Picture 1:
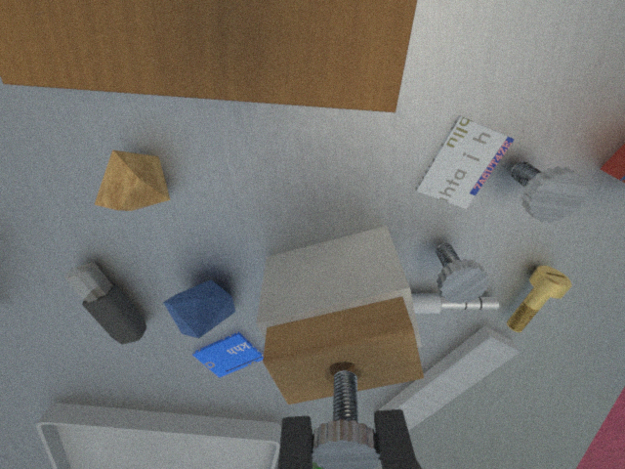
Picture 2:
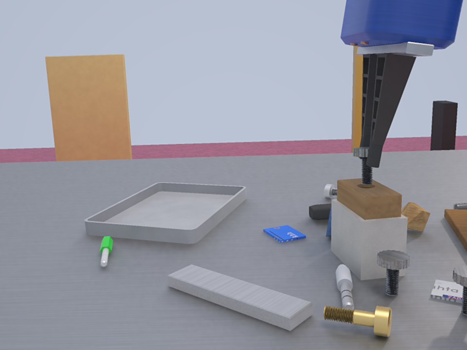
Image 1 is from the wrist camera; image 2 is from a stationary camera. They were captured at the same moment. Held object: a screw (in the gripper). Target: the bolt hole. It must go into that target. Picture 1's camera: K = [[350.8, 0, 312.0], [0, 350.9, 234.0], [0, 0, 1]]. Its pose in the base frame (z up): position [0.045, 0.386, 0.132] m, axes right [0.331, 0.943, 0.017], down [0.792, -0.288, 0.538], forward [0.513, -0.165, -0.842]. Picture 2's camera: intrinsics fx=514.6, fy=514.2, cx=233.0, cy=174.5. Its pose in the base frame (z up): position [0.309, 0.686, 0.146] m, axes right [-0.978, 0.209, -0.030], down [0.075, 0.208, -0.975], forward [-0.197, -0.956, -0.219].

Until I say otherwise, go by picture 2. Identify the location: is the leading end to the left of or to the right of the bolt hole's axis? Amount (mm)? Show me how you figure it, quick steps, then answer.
Leading end at (366, 184), bolt hole at (366, 186)
Gap along the axis ≈ 1.6 mm
Pushed straight in, it lands at (366, 186)
Its miss has a component of 0.9 px right
Scale that way ≈ 1.47 px/mm
Offset = 0.9 / 1.47 = 0.6 mm
=> right, 0.6 mm

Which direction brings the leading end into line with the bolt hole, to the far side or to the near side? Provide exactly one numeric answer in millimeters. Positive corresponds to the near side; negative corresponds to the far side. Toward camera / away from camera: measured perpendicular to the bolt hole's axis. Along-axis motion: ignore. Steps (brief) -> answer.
Picture 2: leading end at (366, 184), bolt hole at (366, 186)
Picture 1: leading end at (345, 376), bolt hole at (343, 373)
Let g be the gap along the axis, d the offset away from picture 2's camera, and s the offset to the right in picture 2
s ≈ 0.6 mm
In picture 2 it looks 1.4 mm out along the axis: 0.97 g + 0.24 d = 1.4
In picture 1 it looks 0.7 mm across the axis (right is positive): -0.97 d + 0.23 s = 0.7
Solving: g = 1.6 mm, d = -0.6 mm
=> -0.6

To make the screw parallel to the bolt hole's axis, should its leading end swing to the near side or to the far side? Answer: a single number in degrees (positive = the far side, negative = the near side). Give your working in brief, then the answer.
If it were straight, the screw would be seen about 76° from end-on
It's seen about 82° from end-on
Its rear end leans 82 - 76 = 6° to the far side, so its leading end points to the near side
=> 6

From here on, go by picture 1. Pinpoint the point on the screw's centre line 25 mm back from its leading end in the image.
(345, 456)

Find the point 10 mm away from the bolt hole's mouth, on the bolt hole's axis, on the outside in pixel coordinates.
(345, 401)

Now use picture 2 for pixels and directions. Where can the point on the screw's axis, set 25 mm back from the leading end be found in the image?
(367, 148)

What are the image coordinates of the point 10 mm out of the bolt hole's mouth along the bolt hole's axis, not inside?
(366, 172)

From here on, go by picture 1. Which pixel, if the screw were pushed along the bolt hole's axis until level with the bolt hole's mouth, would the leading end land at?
(345, 372)
